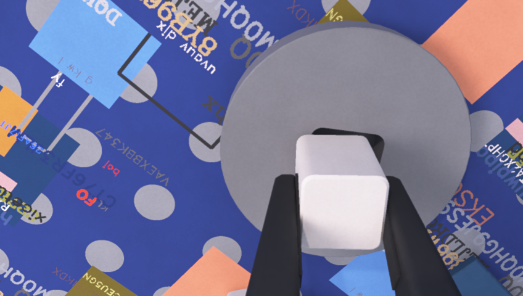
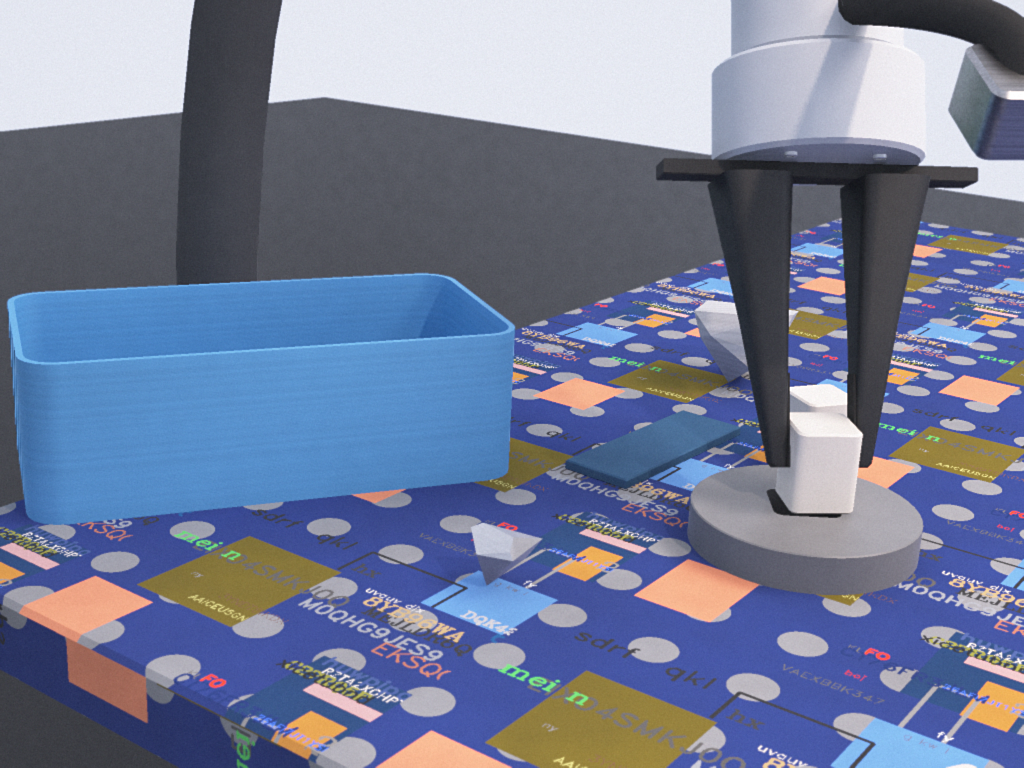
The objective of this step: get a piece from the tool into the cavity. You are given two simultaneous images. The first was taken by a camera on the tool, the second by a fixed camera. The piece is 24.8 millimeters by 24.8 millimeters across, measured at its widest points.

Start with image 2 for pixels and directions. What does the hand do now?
Twist the piece 7 degrees clockwise, as seen from its rear end. Move the piece 3.6 mm to the left and 2.1 mm nearer to the camera. Then guide it straight in.
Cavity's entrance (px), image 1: x=342, y=164
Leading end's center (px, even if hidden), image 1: x=330, y=166
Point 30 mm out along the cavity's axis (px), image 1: x=356, y=208
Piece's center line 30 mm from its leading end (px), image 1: x=342, y=210
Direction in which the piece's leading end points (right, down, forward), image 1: [0.02, -0.39, 0.92]
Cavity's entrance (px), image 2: x=803, y=503
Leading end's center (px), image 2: x=813, y=501
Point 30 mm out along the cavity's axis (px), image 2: x=812, y=429
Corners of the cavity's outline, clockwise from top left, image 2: x=764, y=488, x=830, y=491, x=843, y=518, x=774, y=514
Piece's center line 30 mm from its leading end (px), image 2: x=822, y=428
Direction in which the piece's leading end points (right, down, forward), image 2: [-0.04, 0.95, 0.31]
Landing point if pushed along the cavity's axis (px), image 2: x=813, y=502
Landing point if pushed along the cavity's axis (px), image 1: x=330, y=166
